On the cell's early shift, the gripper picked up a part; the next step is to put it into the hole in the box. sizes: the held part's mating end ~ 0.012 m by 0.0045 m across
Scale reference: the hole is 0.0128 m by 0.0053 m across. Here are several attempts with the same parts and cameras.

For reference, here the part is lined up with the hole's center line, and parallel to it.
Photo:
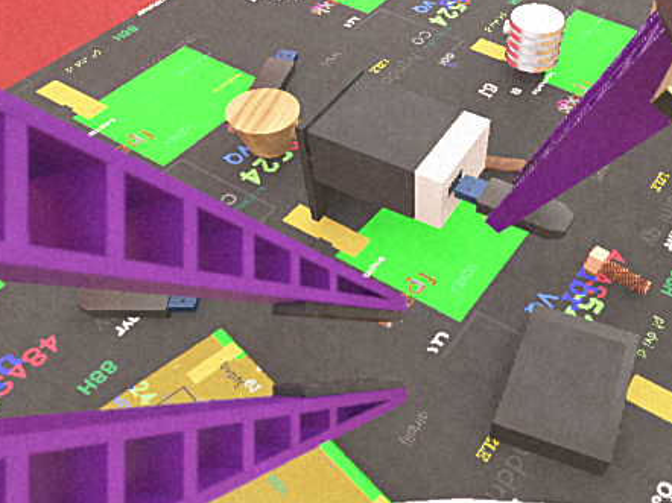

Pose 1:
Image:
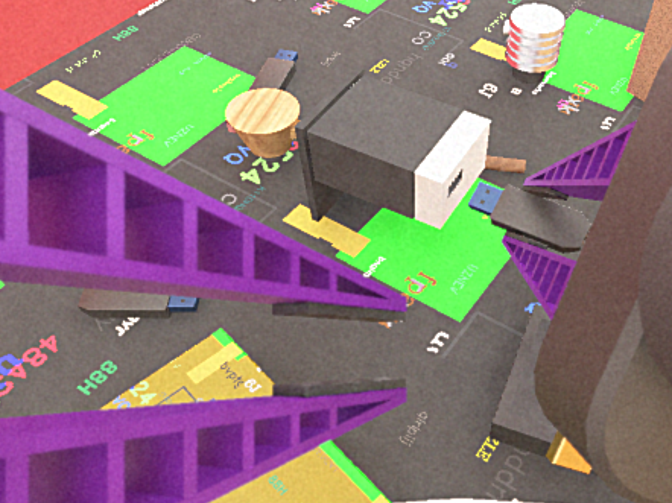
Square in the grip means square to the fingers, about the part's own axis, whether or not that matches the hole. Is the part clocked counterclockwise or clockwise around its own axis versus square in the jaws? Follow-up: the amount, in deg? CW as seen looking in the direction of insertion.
Clockwise, 20.1°
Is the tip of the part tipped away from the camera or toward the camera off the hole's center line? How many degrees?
Away, 1.7°
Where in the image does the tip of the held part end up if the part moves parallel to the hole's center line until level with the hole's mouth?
(451, 186)

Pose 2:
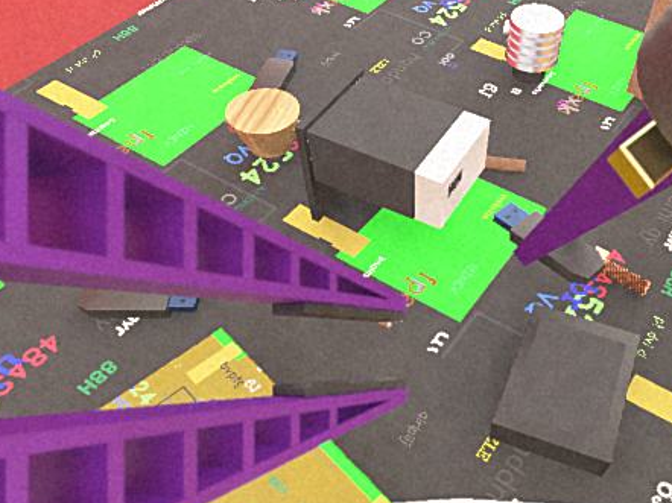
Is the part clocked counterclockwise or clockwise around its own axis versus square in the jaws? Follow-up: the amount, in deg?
0.0°
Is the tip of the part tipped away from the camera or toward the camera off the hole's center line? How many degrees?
Away, 13.5°
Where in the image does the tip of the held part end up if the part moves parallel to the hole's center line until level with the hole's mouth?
(454, 193)

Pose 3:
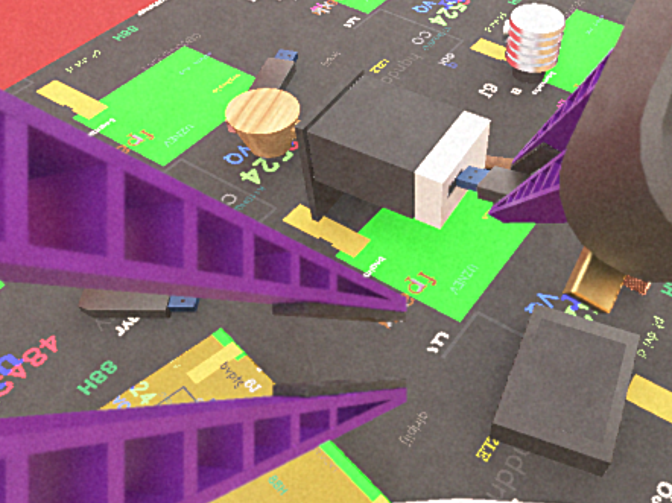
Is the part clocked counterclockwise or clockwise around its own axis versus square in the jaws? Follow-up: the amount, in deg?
Clockwise, 29.6°
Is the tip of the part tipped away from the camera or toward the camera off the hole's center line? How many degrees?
Away, 8.8°
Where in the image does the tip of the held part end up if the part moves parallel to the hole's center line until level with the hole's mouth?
(460, 175)

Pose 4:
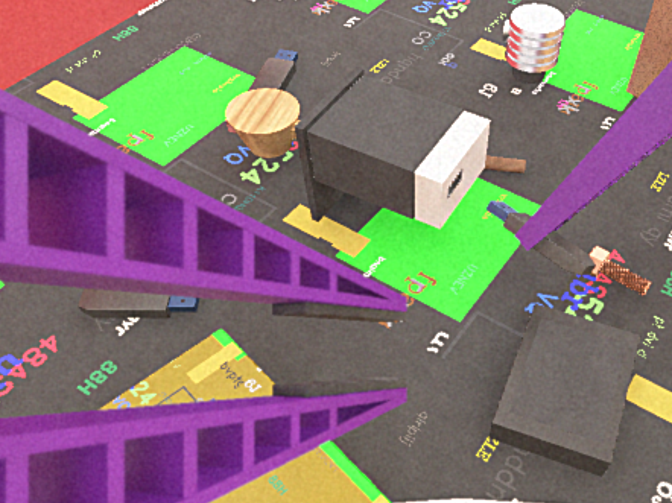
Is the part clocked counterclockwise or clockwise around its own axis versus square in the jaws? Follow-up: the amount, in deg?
Counterclockwise, 1.3°
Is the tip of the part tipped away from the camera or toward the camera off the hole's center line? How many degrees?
Away, 12.7°
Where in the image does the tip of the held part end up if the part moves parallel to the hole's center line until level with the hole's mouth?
(453, 189)

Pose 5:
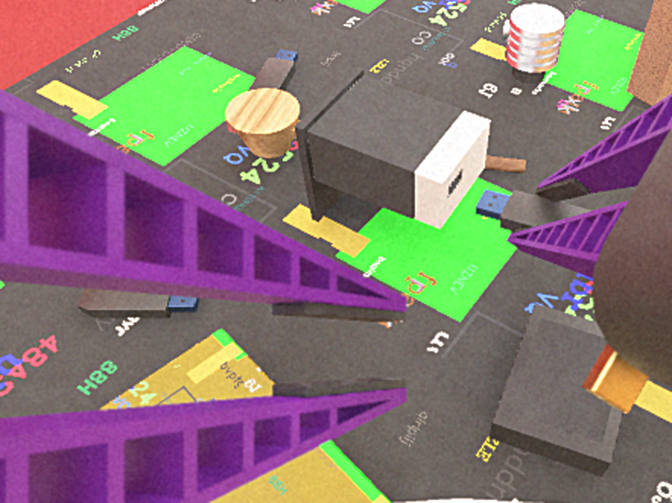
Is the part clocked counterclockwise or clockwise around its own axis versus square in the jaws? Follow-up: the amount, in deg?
Clockwise, 25.8°
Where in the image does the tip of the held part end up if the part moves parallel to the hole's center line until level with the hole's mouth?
(446, 188)

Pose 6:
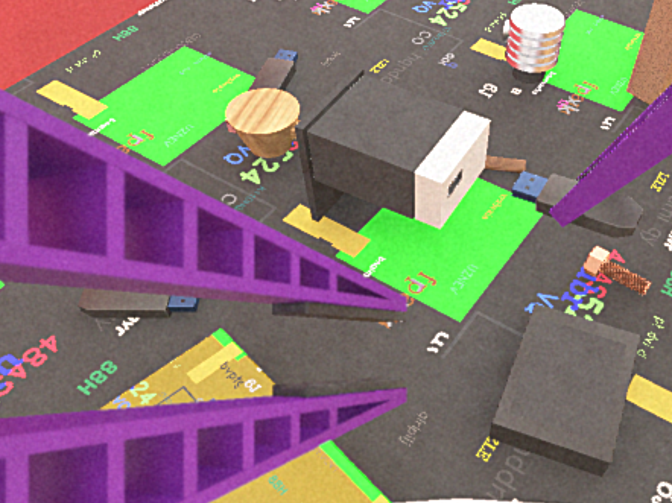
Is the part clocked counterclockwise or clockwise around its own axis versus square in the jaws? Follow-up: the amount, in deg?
Counterclockwise, 20.9°
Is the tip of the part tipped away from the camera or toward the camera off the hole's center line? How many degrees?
Away, 2.5°
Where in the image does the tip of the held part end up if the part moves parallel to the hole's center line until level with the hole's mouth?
(456, 161)

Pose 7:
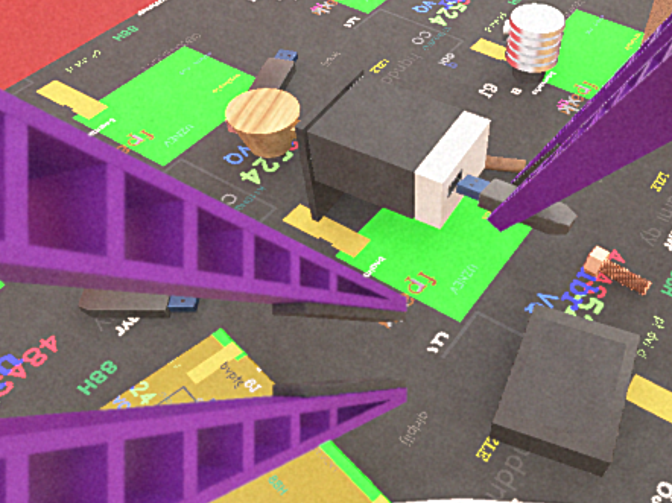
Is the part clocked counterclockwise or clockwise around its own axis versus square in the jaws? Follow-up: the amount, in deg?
Clockwise, 14.5°
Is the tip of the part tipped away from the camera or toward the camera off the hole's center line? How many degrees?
0.0°
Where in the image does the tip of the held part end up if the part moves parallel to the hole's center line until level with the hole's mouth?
(455, 180)
